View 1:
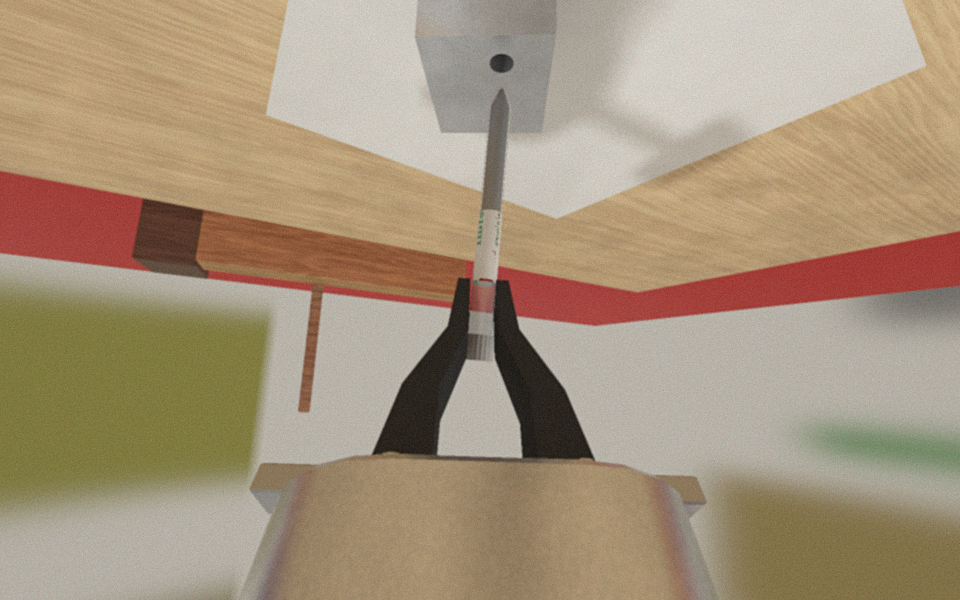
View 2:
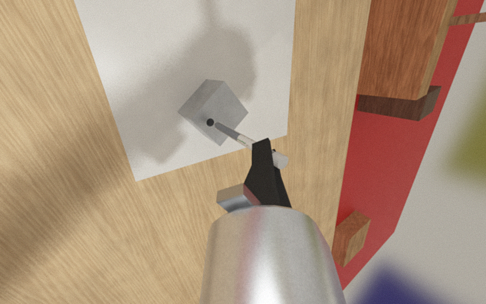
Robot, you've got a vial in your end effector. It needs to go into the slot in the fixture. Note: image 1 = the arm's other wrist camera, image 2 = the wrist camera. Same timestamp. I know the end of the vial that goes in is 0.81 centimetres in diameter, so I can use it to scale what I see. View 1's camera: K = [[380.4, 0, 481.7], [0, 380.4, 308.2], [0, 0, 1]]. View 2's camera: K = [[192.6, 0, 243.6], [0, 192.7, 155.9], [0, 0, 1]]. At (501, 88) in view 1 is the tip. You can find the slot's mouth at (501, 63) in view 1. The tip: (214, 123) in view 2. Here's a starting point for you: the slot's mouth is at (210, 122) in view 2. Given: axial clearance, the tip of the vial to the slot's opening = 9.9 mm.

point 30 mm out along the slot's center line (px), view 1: (498, 136)
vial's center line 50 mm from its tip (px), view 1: (490, 214)
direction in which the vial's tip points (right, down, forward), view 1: [0.09, -0.98, 0.17]
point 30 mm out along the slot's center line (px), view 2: (223, 129)
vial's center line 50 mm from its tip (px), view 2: (240, 138)
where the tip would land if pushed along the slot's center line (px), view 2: (210, 121)
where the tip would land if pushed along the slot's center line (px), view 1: (502, 65)
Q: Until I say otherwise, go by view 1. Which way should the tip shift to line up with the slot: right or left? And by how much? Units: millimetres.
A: 0 mm
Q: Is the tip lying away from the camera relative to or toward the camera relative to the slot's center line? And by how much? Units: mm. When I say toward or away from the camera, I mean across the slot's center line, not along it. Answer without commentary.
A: away, 1 mm
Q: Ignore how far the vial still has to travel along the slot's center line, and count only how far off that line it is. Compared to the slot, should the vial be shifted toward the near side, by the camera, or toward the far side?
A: Toward the near side, 1 mm.
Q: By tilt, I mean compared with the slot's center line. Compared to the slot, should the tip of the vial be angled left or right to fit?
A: Left.
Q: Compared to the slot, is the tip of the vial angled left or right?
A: Right.
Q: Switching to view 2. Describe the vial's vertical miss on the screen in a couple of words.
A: Too far up
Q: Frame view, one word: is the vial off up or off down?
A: up
